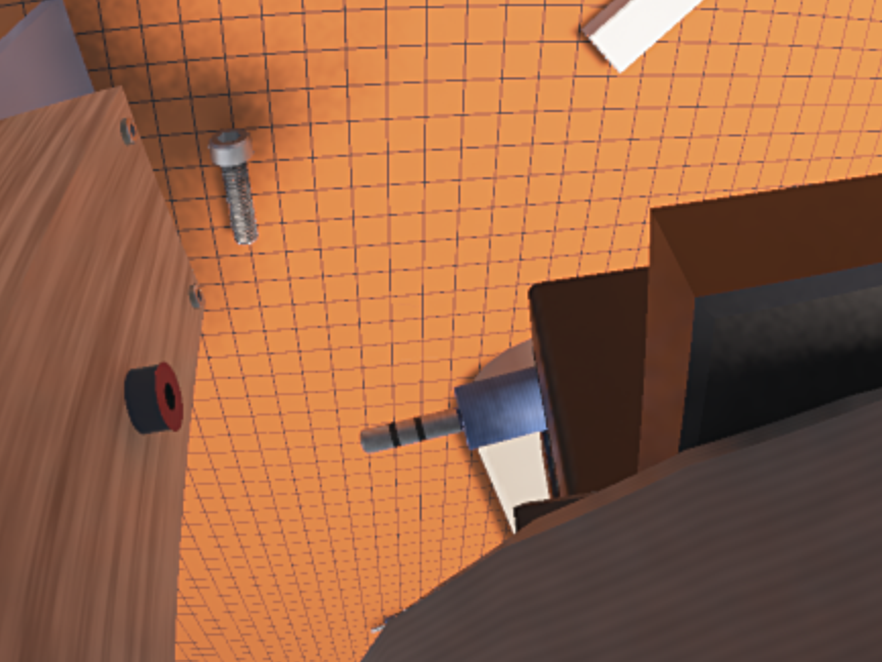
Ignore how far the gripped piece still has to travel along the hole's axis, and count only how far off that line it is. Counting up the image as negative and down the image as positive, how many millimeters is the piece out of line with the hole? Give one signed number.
+10.3 mm
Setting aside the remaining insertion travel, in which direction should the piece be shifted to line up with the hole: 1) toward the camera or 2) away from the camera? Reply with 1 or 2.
1
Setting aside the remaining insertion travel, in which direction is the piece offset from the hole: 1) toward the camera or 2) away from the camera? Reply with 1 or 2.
2
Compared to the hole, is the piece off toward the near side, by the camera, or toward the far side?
Toward the far side, 10.1 mm.
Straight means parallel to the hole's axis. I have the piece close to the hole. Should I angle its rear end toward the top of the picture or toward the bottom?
Bottom
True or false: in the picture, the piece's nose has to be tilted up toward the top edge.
True
